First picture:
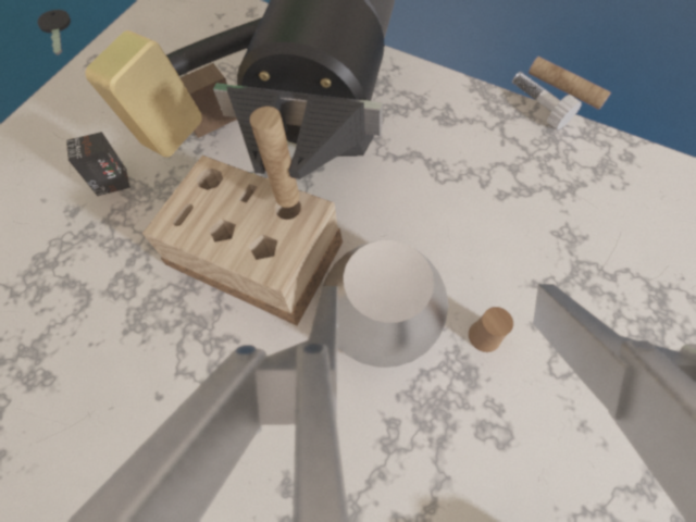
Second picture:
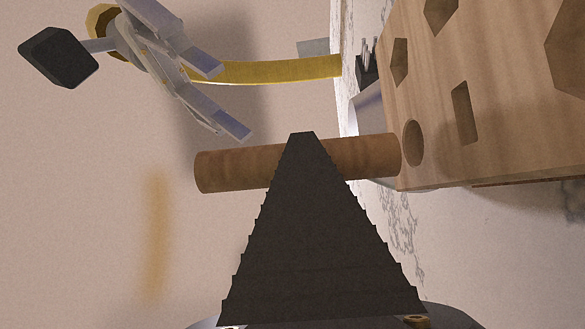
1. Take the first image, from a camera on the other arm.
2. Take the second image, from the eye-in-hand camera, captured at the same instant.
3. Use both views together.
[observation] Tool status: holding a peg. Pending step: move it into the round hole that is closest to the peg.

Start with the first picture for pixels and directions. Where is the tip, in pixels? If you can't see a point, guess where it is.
x=287, y=197

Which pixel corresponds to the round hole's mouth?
x=288, y=208

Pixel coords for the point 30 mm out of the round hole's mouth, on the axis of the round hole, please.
x=278, y=176

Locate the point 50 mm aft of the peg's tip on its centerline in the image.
x=270, y=136

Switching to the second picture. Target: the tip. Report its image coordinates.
x=393, y=154

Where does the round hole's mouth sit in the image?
x=412, y=143

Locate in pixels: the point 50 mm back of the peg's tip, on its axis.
x=239, y=169

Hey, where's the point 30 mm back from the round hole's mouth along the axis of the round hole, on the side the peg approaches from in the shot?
x=319, y=152

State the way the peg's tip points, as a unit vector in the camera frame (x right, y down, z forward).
[0.99, -0.09, -0.05]

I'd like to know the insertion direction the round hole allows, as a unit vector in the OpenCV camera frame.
[0.99, -0.09, -0.05]

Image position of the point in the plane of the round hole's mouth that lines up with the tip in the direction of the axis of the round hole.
x=414, y=152

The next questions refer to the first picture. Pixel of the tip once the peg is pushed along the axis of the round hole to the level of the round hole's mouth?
x=289, y=203

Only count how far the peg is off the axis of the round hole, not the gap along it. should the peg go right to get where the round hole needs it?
no

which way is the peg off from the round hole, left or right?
right

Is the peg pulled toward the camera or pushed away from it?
pushed

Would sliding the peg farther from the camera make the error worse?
Yes
